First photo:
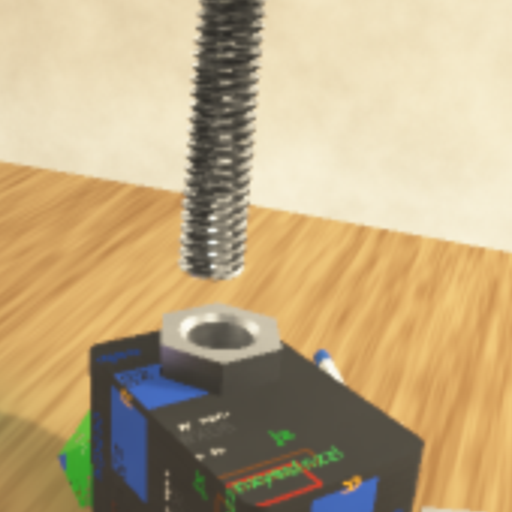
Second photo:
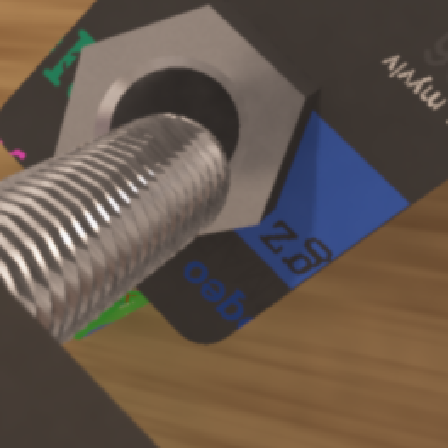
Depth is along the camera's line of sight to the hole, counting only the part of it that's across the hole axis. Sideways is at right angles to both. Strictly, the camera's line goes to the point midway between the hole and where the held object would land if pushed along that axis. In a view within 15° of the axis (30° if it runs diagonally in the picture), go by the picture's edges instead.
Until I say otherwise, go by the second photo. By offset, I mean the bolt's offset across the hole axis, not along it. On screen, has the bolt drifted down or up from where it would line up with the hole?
Down
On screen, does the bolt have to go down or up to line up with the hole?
Up
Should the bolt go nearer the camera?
No
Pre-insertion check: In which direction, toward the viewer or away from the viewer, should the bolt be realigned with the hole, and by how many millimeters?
Away from the viewer, 3.9 mm
